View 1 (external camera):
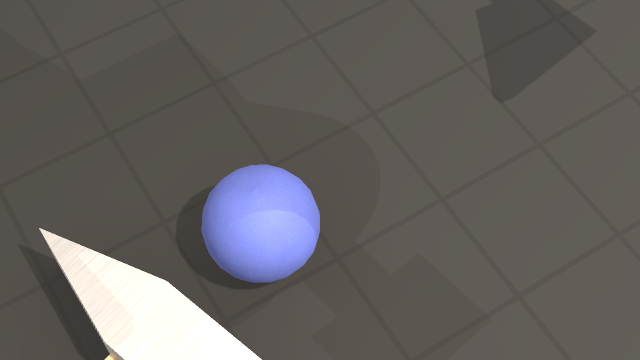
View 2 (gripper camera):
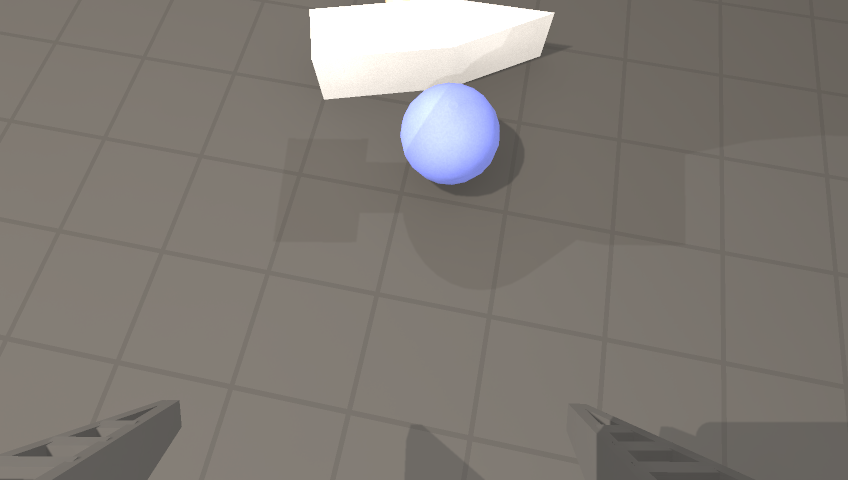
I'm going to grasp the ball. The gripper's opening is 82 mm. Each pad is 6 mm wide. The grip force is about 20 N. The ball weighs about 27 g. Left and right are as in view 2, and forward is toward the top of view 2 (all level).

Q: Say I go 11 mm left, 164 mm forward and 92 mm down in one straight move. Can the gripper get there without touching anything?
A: No.
